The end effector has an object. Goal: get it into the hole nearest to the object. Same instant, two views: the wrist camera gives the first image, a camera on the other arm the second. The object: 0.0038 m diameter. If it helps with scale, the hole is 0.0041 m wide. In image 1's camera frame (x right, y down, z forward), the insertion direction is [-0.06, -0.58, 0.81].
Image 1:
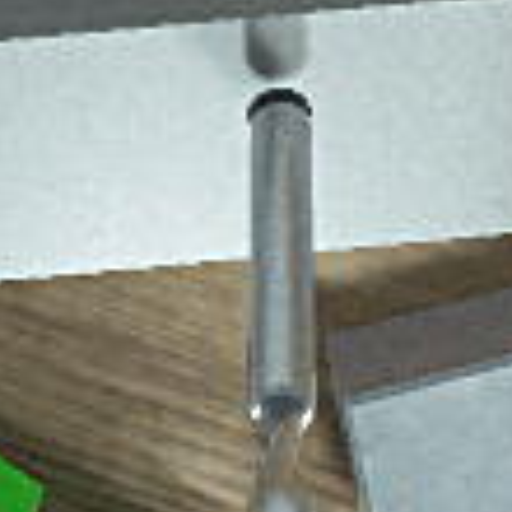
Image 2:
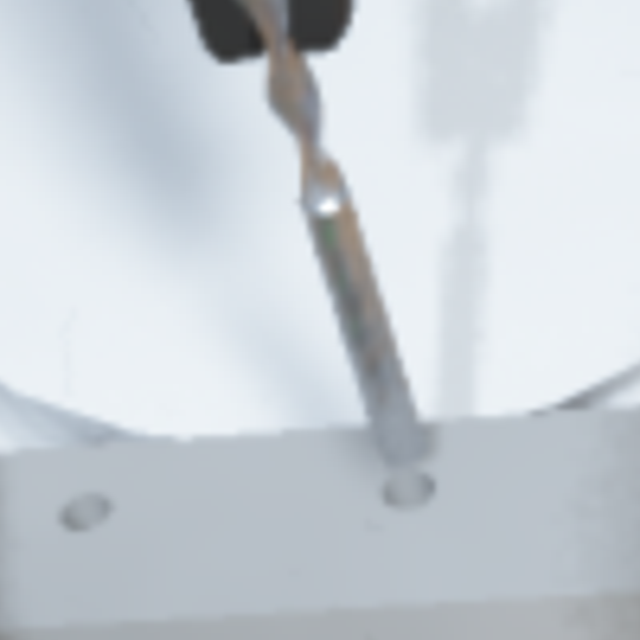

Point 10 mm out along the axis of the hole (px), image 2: (386, 390)
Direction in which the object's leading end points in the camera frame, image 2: [0.25, 0.83, 0.50]
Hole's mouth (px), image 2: (408, 490)
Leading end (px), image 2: (404, 453)
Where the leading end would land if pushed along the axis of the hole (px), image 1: (278, 96)
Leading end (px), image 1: (281, 122)
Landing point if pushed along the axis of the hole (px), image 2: (410, 477)
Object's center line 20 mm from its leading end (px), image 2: (340, 247)
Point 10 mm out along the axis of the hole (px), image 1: (289, 219)
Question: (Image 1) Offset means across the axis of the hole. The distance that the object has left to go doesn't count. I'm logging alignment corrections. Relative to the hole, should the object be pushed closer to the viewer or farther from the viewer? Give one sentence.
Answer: It should be pushed farther from the viewer.
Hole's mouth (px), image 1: (279, 113)
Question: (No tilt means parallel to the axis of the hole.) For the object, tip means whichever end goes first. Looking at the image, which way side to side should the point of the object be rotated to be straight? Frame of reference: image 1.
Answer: Left
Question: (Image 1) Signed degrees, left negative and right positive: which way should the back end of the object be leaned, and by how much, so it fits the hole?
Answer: +4°
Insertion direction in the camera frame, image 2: [0.18, 0.84, 0.52]
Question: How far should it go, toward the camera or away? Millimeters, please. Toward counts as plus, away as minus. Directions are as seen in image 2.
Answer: +1 mm
